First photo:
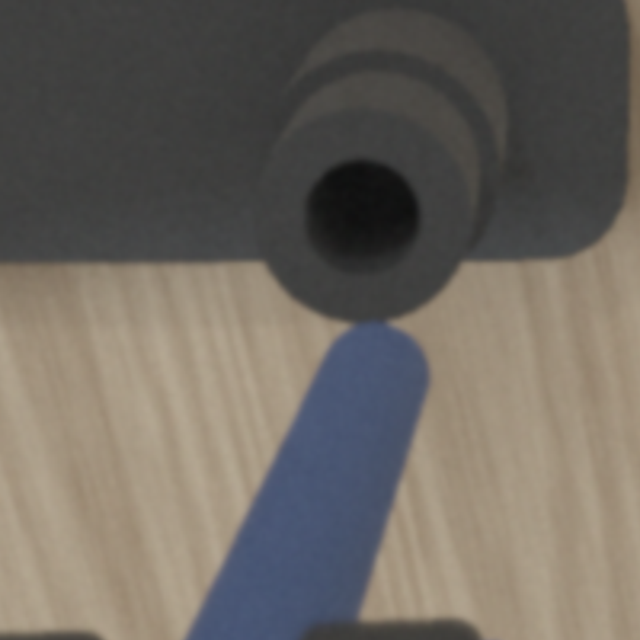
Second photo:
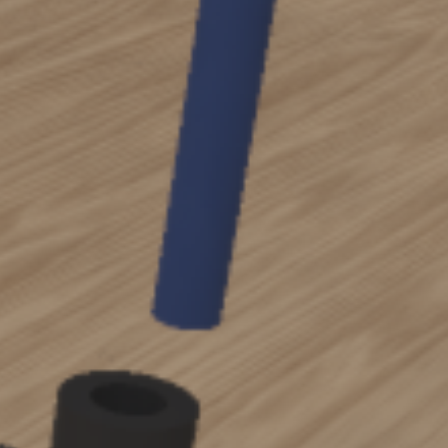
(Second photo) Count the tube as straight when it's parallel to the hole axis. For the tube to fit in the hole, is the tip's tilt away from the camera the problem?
Yes
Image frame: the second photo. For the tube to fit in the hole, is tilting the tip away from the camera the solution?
No
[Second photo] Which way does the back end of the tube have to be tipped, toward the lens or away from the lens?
Away from the lens
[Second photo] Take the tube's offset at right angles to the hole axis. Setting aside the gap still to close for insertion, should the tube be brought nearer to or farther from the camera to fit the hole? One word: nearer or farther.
nearer
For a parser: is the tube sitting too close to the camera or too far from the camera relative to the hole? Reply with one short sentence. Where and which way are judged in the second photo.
It is too far from the camera.
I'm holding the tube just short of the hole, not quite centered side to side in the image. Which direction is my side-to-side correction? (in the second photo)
Leftward.
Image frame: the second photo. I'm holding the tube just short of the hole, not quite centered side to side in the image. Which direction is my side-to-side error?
Rightward.
